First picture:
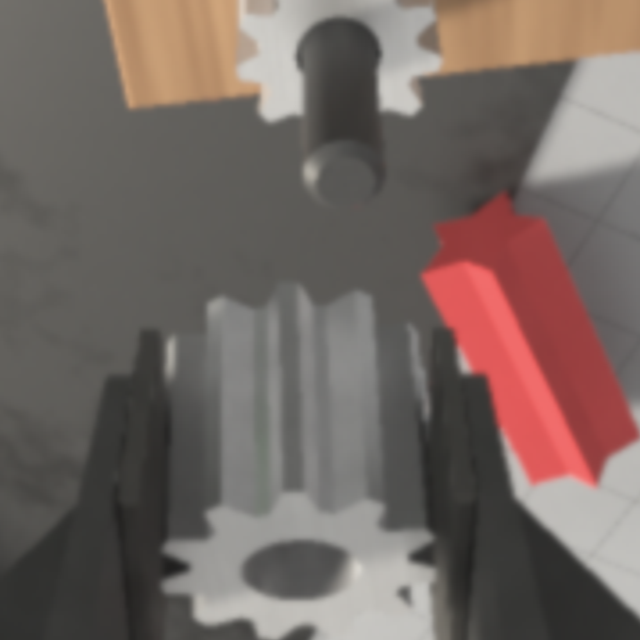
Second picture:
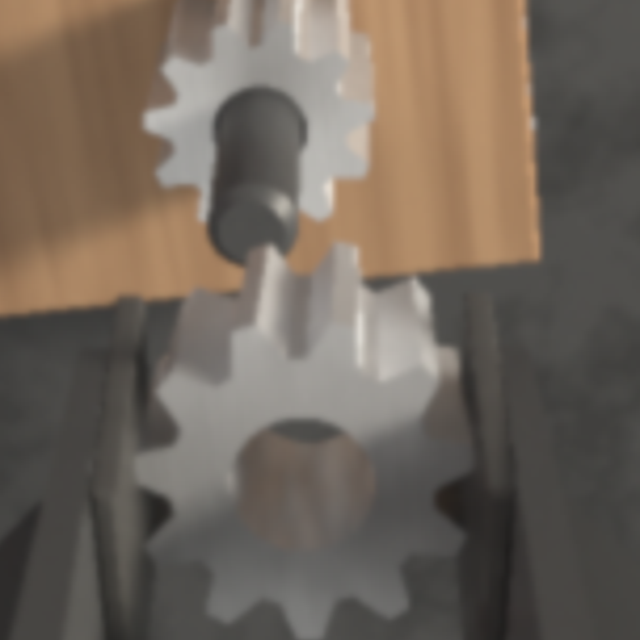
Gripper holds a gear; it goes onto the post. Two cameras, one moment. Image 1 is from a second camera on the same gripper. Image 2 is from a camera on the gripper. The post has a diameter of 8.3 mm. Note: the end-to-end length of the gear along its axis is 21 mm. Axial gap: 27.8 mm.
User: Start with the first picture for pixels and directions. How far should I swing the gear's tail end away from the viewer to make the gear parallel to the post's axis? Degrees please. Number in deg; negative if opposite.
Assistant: -11

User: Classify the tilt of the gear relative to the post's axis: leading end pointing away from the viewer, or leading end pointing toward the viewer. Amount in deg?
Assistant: 11° toward

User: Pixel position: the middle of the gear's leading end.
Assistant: x=294, y=368

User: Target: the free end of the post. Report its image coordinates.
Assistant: x=345, y=182

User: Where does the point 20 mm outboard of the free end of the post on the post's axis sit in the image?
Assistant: x=351, y=310

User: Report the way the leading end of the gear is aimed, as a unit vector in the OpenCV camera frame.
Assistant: [-0.02, -0.82, 0.57]

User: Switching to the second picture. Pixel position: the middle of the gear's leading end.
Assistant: x=308, y=384

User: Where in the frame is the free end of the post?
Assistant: x=251, y=232

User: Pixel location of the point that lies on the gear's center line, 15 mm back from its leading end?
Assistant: x=304, y=454

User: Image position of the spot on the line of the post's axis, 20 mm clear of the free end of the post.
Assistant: x=243, y=337

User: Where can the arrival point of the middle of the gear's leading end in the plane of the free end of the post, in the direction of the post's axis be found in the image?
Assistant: x=311, y=231

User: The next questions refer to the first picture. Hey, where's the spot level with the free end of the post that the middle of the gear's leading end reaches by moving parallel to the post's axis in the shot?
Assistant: x=292, y=183
